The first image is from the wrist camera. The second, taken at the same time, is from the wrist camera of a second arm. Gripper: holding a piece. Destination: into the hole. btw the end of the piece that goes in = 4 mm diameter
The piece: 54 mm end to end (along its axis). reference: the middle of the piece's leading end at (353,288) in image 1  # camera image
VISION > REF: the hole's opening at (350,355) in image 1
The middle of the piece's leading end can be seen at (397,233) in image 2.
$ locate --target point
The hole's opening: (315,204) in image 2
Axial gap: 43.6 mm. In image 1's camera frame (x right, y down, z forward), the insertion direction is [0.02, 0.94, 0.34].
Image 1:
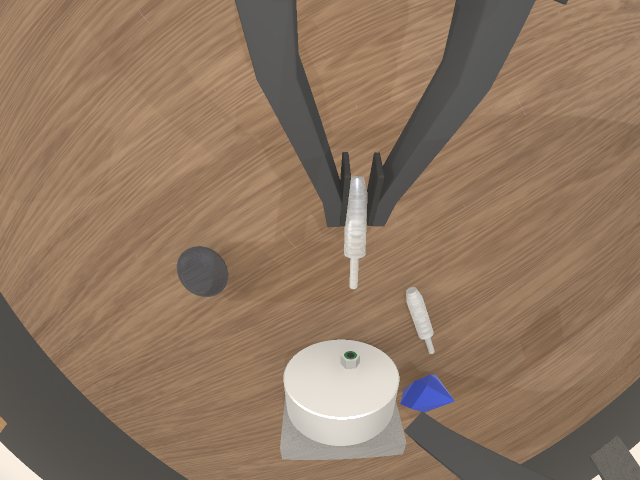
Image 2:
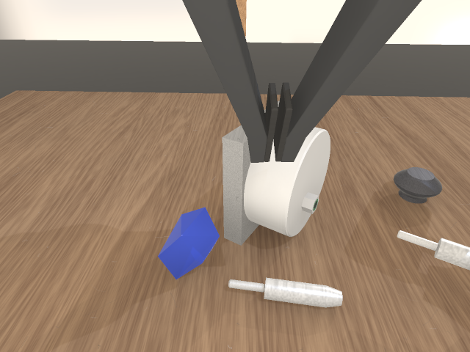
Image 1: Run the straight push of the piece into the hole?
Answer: Yes. It's lined up and straight, so guide it straight in.
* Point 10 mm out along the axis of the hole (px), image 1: (351,341)
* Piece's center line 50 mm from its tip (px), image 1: (356,186)
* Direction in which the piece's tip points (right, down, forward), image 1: [0.01, 0.94, 0.34]
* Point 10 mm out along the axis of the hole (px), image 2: (332,210)
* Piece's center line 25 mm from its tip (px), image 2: (454,253)
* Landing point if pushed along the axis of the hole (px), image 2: (315,205)
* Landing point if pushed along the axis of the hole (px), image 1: (350,355)
